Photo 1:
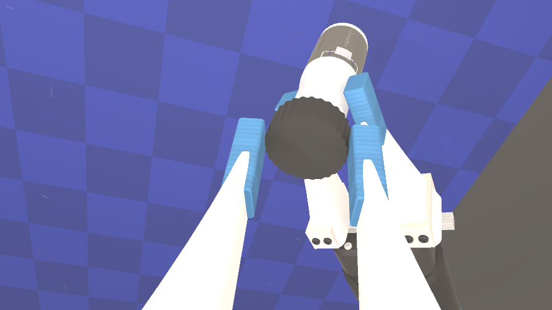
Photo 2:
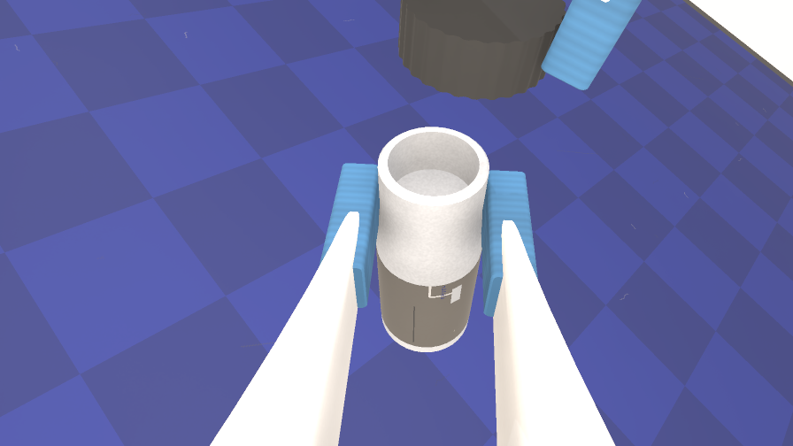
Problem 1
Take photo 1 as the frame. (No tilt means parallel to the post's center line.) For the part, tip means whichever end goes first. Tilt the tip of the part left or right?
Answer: Right
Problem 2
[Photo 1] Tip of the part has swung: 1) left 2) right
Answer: 1
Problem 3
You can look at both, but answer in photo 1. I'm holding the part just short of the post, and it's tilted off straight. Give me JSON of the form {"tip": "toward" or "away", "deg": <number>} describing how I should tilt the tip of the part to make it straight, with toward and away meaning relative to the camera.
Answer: {"tip": "toward", "deg": 2}
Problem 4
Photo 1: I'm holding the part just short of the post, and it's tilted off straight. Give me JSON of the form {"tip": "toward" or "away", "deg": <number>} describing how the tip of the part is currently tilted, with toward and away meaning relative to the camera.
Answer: {"tip": "away", "deg": 2}
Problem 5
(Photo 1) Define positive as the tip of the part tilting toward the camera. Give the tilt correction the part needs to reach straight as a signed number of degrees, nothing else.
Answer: 2
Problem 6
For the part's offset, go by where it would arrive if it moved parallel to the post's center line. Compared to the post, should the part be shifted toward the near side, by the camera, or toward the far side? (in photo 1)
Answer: Toward the far side, 13 mm.
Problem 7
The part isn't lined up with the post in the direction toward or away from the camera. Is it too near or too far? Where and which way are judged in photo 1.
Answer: Too near
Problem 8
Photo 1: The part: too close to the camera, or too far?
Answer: Too close
